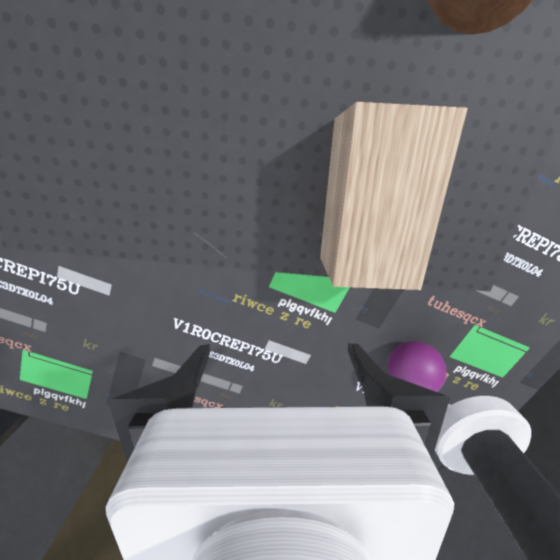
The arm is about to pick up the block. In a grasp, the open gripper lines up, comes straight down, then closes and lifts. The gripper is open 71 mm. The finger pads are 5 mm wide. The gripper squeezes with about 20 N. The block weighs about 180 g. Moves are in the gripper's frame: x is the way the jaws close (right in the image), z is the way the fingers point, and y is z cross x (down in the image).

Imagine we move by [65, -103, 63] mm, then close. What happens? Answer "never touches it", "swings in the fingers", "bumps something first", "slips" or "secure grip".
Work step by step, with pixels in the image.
Open fingertips: [327, 134] and [449, 133]
Their height above the table: 29 mm
Way in: clear.
The fingers overlap it by 27 mm from their tips.
Width at the pads: 53 mm
Once gripped, the pads press on it head-on.
Weight: about 180 g
Center of mass: [376, 200], 38 mm horizontally from the middle of where it's gripped
The pads can hold that.
Answer: secure grip

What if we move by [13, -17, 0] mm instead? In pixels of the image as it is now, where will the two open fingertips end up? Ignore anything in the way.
[233, 318] and [376, 317]

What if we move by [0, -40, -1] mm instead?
[201, 278] and [355, 276]

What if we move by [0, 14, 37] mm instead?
[225, 331] and [332, 330]

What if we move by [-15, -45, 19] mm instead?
[180, 253] and [317, 252]

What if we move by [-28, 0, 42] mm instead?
[181, 309] and [289, 308]

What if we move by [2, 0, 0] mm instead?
[213, 347] and [351, 346]

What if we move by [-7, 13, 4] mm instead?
[201, 362] and [330, 361]

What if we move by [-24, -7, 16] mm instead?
[172, 320] and [300, 319]
